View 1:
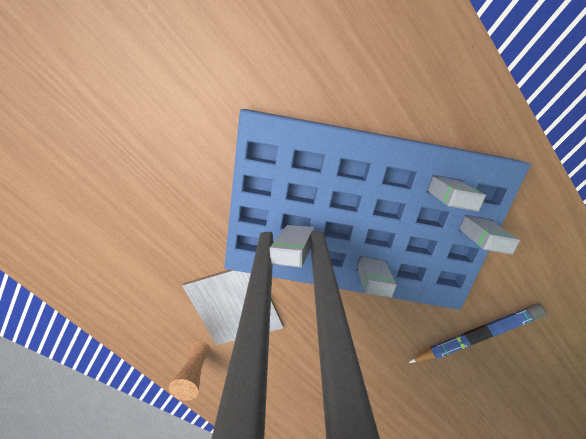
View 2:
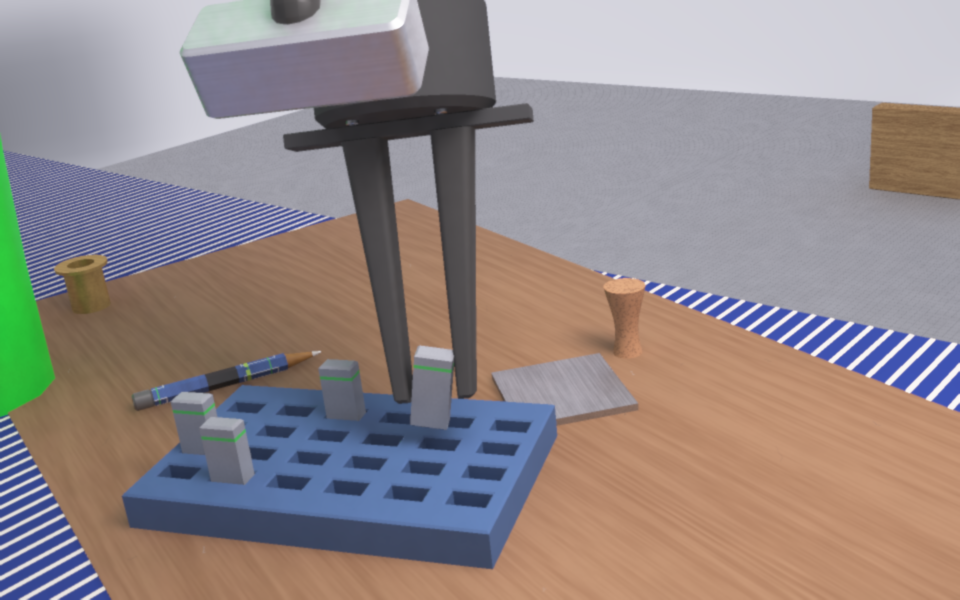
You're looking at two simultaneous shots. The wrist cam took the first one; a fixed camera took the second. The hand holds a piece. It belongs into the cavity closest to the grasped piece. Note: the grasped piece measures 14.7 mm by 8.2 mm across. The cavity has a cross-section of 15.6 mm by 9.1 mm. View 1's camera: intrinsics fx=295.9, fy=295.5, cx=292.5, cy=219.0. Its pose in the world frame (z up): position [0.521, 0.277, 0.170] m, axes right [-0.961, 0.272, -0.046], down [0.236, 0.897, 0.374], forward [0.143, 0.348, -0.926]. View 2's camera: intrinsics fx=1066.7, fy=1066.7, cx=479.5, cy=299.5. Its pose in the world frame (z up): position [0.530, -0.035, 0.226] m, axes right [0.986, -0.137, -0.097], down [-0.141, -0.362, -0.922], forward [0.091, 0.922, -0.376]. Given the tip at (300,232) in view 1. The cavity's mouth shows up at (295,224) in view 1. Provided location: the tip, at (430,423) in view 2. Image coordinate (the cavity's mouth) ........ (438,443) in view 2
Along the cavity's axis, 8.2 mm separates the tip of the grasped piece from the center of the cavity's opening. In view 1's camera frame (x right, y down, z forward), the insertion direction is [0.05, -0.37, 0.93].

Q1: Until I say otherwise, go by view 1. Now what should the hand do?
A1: Tilt the piece's rear end 11° to the right and 3° away from the viewer, pivoting on its tip. Turn it 10° clockwise, as seen from its rear end. Shift the piece 3.0 mm to the left and 1.2 mm toward the viewer. Then guide it straight in.
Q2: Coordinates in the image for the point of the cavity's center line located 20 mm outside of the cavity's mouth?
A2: (294,239)
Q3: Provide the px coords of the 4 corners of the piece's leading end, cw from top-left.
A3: (289,226), (312,228), (312,238), (289,236)
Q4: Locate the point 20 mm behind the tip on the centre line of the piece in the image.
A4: (292,246)
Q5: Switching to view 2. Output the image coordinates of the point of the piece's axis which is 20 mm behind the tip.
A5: (433,380)
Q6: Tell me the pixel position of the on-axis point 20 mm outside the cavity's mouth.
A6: (433,398)
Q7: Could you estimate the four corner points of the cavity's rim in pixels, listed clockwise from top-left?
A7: (424,436), (460,438), (453,450), (416,447)
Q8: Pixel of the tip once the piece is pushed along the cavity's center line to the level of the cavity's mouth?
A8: (432,441)
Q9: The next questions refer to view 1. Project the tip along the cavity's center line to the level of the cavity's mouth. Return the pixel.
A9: (301,226)
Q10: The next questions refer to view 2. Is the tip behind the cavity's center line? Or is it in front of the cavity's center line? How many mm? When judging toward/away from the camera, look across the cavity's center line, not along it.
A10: 2.0 mm behind
